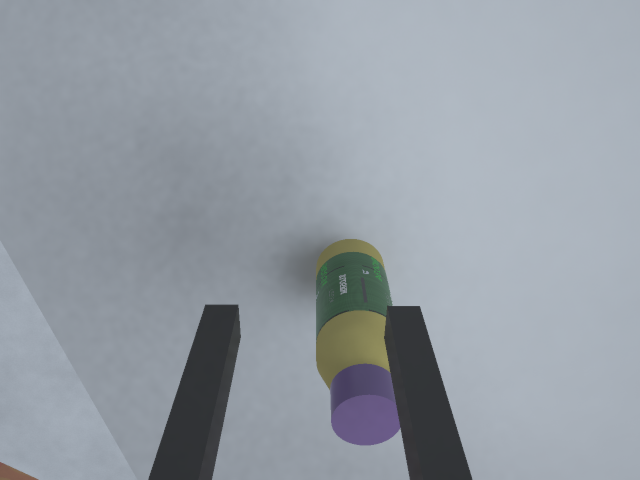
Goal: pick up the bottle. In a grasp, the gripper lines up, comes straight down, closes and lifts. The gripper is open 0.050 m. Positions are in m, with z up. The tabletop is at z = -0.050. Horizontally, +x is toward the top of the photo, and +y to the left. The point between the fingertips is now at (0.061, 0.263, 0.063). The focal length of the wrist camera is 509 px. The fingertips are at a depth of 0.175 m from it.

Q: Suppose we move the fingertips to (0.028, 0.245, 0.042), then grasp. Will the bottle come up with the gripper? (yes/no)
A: no

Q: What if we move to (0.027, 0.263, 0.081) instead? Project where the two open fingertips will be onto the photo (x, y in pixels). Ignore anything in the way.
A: (240, 431) and (385, 431)

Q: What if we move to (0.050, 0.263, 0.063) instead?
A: (242, 345) and (383, 346)

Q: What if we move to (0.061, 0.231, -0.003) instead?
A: (328, 230) and (437, 231)

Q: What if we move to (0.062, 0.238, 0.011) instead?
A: (314, 243) and (429, 244)

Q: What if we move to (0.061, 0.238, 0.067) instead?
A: (314, 325) and (461, 326)

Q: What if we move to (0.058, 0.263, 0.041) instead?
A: (248, 291) and (377, 292)
